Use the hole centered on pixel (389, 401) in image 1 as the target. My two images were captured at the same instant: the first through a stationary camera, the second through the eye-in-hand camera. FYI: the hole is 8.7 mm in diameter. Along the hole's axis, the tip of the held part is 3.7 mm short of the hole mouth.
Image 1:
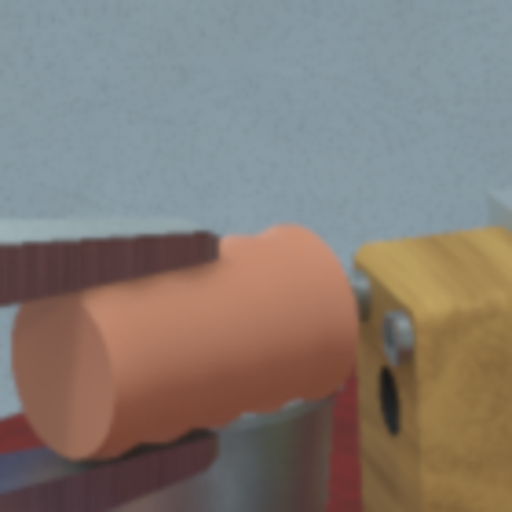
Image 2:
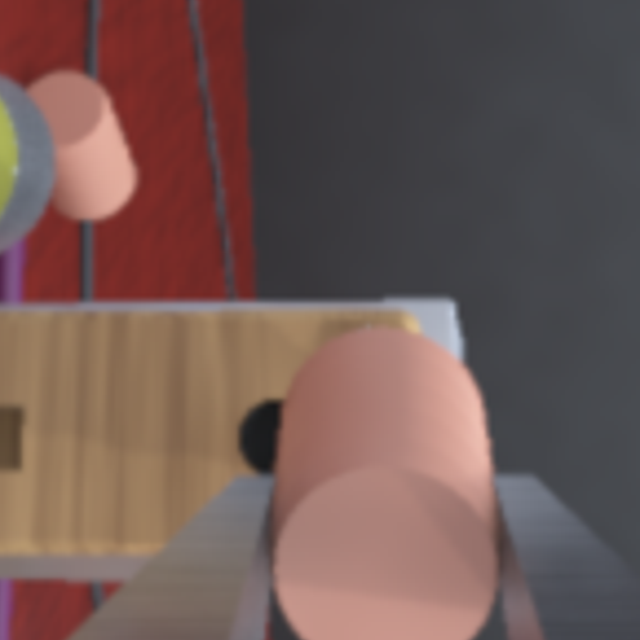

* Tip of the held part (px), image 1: (345, 300)
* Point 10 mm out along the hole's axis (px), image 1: (309, 413)
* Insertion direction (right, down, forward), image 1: [0.96, -0.10, 0.26]
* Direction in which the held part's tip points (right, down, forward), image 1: [0.76, -0.12, 0.64]
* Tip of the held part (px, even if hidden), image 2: (382, 397)
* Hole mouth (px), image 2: (276, 438)
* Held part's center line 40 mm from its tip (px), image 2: (385, 560)
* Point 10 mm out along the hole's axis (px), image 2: (265, 433)
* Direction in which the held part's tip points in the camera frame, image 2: [0.05, -0.15, 0.99]
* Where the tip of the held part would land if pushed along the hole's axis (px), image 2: (384, 399)
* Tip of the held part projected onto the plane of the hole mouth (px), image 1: (375, 296)
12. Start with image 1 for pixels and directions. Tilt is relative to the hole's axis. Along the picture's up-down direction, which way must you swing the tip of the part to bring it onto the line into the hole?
Downward
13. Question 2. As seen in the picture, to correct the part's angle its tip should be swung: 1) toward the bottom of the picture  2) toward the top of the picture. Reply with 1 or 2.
1
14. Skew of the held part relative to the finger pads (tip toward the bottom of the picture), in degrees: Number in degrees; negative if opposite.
0.1
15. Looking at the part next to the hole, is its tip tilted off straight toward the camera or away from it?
Its tip is tilted off away from the camera.
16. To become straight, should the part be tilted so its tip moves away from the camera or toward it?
It should be tilted so its tip moves toward the camera.
